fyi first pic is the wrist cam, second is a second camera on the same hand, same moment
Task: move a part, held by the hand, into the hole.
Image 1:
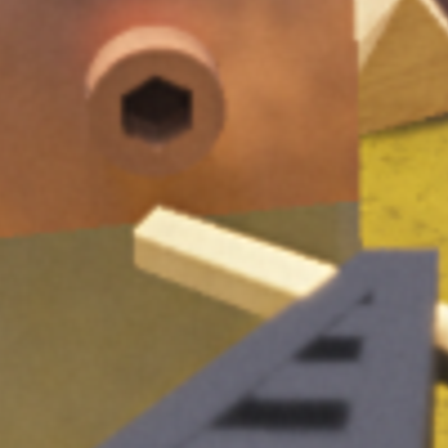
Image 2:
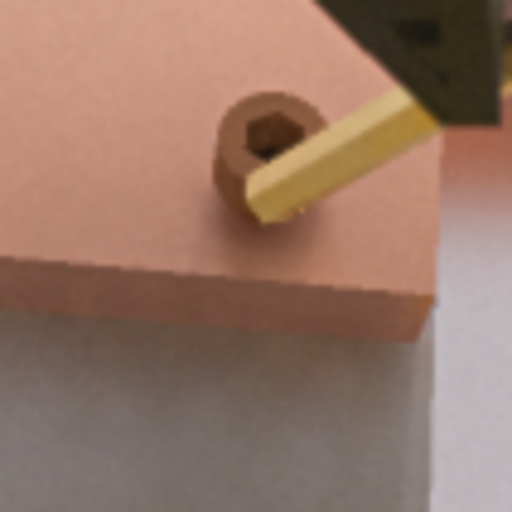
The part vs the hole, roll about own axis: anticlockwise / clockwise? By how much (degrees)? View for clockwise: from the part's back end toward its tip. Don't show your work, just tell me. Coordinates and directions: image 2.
2° clockwise
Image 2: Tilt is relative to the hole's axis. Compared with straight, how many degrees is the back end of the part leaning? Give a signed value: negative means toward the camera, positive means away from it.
+6°
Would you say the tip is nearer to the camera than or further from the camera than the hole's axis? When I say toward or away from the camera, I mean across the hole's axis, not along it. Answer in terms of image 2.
Nearer
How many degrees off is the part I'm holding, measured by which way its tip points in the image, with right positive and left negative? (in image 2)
-34°
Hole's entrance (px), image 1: (157,112)
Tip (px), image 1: (157,240)
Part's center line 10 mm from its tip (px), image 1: (248,273)
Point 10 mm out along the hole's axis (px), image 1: (163,158)
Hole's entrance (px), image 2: (275,138)
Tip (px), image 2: (264,199)
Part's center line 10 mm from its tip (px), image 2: (346,152)
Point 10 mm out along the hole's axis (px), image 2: (287,75)
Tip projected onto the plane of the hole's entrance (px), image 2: (260,221)
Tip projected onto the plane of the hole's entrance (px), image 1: (155,220)
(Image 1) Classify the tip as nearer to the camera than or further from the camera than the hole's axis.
Further
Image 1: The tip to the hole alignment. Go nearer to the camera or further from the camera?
Nearer
